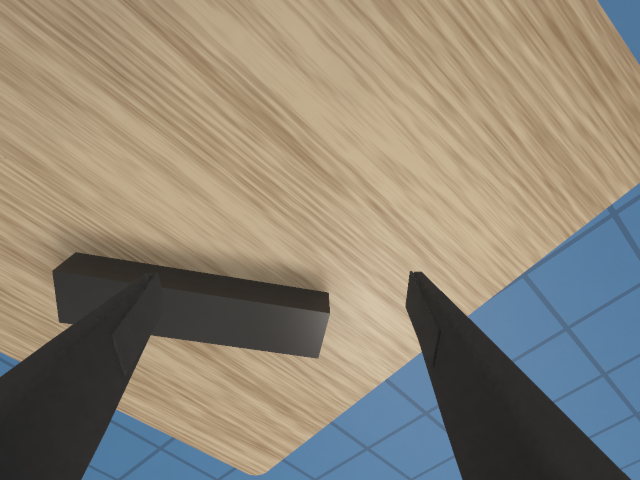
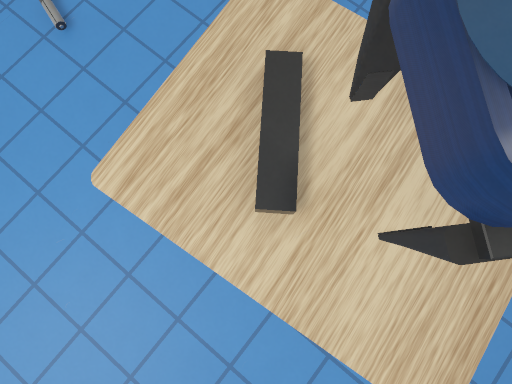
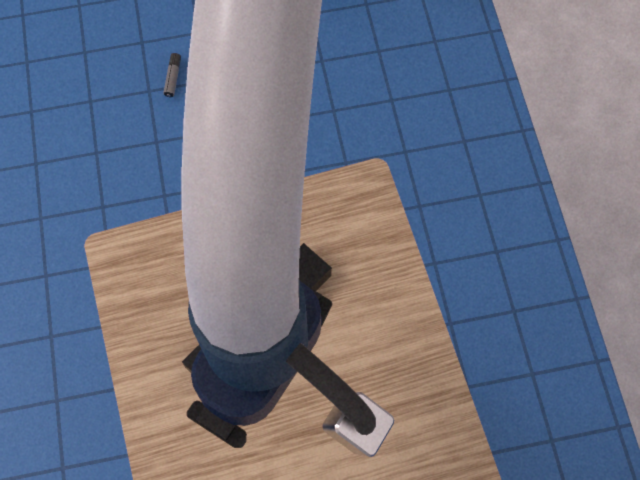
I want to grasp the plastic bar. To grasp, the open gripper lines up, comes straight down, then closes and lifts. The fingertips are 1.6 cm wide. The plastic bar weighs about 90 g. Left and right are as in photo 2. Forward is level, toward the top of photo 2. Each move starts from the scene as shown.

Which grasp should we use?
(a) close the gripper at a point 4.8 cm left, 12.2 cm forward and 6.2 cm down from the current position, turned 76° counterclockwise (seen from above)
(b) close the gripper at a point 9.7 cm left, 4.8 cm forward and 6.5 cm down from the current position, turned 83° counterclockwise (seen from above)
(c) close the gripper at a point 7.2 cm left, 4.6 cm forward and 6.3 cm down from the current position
(a)

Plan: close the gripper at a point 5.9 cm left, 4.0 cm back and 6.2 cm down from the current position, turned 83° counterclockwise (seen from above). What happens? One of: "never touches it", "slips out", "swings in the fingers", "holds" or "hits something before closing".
never touches it

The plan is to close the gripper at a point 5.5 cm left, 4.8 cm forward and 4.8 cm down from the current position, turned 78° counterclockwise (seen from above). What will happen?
The fingers miss it, and close on air.

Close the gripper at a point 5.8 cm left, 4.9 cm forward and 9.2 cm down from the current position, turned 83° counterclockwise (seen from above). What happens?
A finger hits the table on the way in.

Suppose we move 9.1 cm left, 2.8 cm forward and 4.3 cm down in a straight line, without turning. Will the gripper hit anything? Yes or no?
No

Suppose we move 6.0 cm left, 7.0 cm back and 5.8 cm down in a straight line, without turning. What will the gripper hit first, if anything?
The plastic bar

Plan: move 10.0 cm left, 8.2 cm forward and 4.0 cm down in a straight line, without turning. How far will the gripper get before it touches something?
All the way
